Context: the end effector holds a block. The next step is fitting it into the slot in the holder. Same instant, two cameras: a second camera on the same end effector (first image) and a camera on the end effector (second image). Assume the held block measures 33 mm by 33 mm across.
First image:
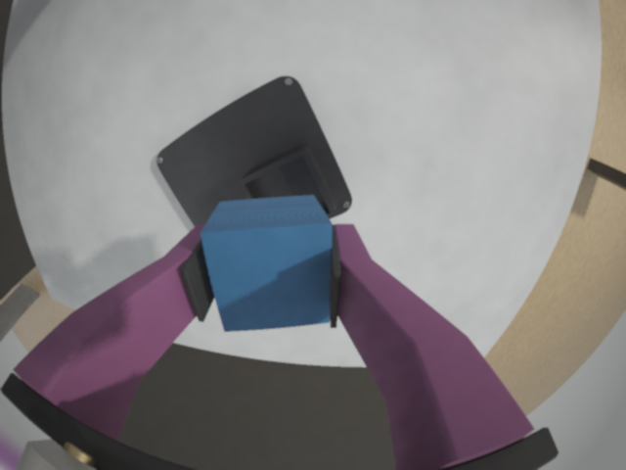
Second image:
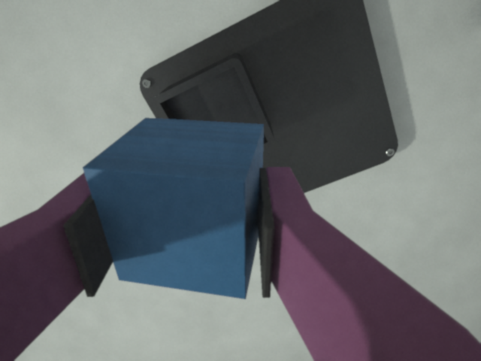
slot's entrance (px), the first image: (287, 198)
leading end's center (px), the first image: (269, 241)
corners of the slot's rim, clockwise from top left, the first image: (244, 184), (302, 155), (330, 212), (274, 236)
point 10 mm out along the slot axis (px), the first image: (285, 205)
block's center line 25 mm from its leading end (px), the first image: (271, 277)
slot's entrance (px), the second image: (215, 123)
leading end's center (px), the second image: (207, 173)
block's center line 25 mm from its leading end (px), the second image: (177, 228)
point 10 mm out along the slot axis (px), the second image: (212, 130)
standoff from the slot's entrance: 48 mm
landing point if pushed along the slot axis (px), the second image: (219, 125)
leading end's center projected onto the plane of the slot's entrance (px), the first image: (284, 196)
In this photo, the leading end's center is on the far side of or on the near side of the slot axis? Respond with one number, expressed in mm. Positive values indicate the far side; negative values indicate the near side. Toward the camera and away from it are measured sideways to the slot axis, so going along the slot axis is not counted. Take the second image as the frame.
0
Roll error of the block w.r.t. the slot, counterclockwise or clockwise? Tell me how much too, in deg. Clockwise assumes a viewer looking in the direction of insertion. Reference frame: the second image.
clockwise, 25°
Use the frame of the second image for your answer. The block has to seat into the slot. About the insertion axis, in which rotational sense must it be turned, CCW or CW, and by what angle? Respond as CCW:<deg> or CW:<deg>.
CCW:25
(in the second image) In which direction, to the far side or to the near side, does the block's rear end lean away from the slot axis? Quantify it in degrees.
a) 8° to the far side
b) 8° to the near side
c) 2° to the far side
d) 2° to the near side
a
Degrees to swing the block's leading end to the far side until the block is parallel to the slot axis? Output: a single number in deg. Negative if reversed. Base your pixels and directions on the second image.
8
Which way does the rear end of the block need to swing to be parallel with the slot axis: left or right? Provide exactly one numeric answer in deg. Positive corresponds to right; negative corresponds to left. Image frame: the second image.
8
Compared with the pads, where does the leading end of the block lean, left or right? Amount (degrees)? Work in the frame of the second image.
right, 10°
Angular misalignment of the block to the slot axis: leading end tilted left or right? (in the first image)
left
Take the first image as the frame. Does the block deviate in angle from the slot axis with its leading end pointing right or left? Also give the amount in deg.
left, 8°
